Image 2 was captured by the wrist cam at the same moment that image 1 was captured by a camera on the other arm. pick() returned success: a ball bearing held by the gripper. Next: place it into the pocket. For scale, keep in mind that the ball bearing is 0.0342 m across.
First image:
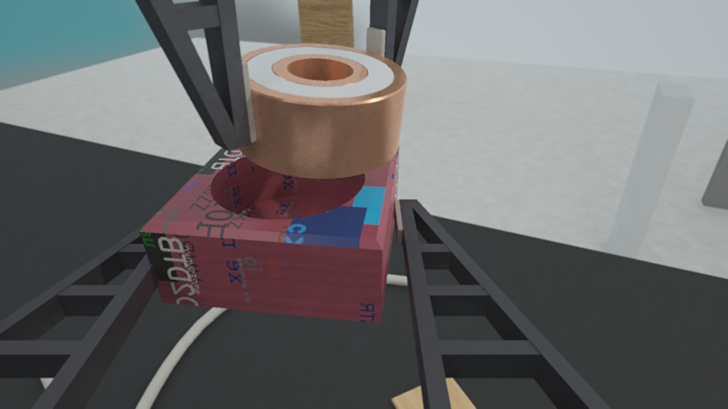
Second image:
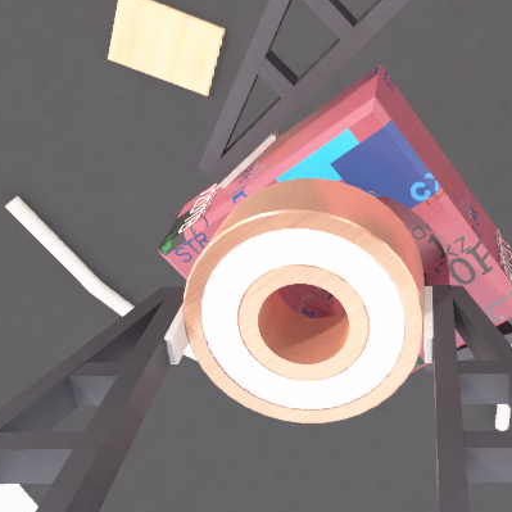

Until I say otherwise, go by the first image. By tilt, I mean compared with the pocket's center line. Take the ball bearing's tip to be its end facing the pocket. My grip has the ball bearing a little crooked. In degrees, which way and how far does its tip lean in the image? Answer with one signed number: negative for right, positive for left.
4°
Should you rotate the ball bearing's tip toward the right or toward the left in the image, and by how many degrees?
Toward the right, 4°
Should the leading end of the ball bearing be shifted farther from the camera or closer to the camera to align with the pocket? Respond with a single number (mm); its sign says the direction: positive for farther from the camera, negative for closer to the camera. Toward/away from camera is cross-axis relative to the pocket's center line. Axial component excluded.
1.9
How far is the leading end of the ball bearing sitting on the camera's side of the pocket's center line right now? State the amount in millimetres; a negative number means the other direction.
1.9
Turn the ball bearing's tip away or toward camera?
toward
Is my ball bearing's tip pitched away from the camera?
Yes.
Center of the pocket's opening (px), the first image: (289, 178)
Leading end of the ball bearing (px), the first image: (319, 135)
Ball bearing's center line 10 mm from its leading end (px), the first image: (320, 90)
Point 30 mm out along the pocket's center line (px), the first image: (275, 39)
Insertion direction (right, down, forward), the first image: [0.00, 0.85, 0.52]
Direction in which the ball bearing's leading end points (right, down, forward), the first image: [-0.08, 0.81, 0.58]
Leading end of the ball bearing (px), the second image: (316, 282)
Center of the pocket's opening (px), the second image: (351, 280)
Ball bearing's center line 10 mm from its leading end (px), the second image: (307, 310)
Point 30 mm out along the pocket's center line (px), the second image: (334, 389)
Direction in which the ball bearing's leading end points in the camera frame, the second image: [0.01, -0.44, 0.90]
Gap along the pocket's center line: 10.5 mm
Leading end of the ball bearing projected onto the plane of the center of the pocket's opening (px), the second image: (323, 250)
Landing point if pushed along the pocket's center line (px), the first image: (321, 179)
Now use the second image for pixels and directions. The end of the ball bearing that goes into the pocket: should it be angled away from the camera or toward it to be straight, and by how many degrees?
Toward the camera, 6°
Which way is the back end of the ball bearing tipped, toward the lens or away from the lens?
Toward the lens
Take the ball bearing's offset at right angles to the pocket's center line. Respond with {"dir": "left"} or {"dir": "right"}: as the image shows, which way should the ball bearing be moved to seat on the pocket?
{"dir": "right"}
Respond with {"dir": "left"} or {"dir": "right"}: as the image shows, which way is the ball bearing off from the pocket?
{"dir": "left"}
